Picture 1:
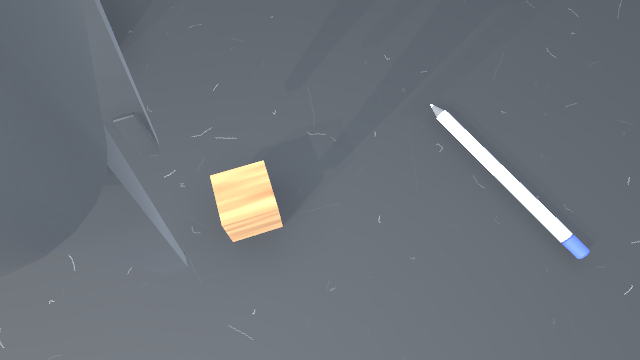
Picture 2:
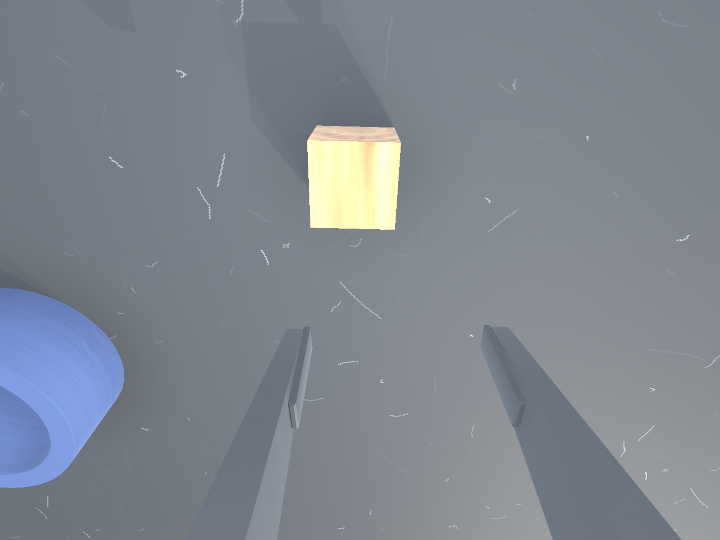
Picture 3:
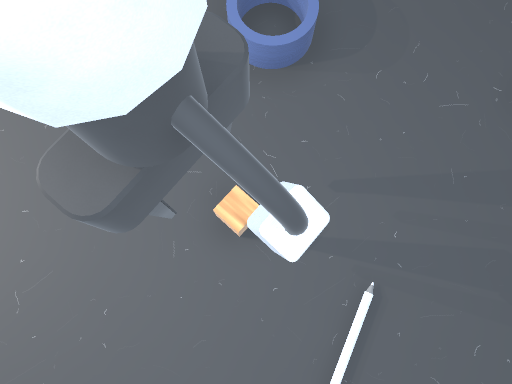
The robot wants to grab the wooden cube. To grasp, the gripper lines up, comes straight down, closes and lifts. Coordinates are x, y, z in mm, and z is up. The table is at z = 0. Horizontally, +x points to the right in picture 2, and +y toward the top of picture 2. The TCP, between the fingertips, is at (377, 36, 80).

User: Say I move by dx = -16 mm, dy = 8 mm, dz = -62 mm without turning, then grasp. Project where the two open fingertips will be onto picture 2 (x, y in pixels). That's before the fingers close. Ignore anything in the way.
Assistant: (290, 235) and (411, 233)

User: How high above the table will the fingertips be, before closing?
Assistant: 18 mm

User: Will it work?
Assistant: No.
